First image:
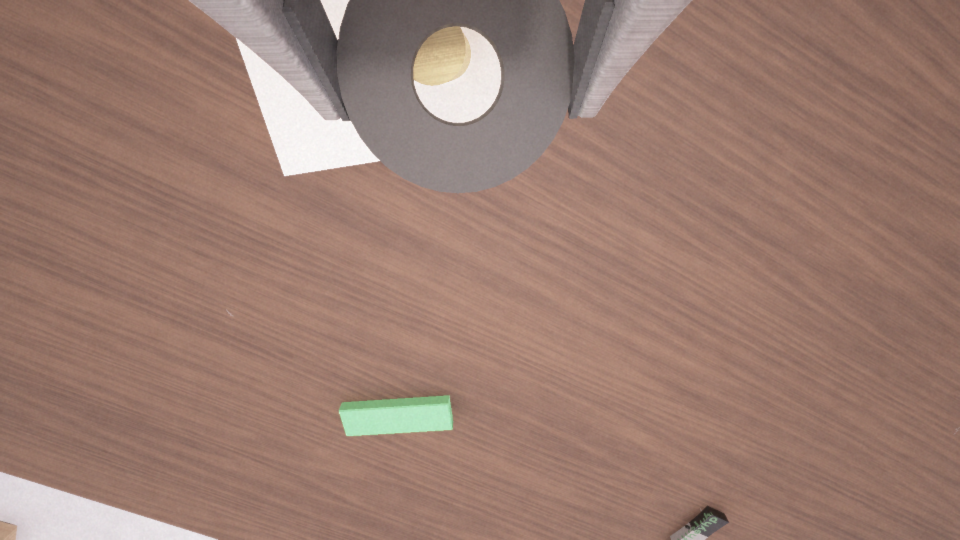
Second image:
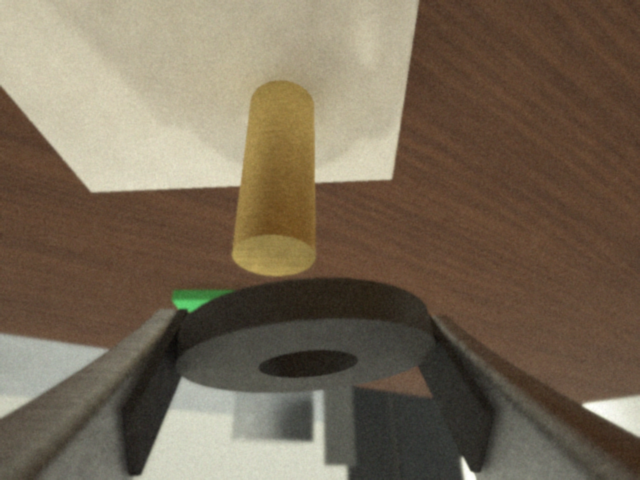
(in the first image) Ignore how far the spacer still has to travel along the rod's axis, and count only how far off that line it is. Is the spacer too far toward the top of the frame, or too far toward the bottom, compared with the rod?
Too far toward the bottom
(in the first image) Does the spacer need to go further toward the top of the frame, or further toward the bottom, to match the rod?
Further toward the top
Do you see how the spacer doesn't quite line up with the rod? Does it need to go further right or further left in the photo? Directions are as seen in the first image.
It needs to go further left.
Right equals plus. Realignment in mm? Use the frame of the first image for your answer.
-6 mm
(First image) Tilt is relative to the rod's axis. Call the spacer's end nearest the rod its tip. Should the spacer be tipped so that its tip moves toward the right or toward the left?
Its tip should move toward the right.
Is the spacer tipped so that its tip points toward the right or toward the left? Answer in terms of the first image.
Its tip points toward the left.
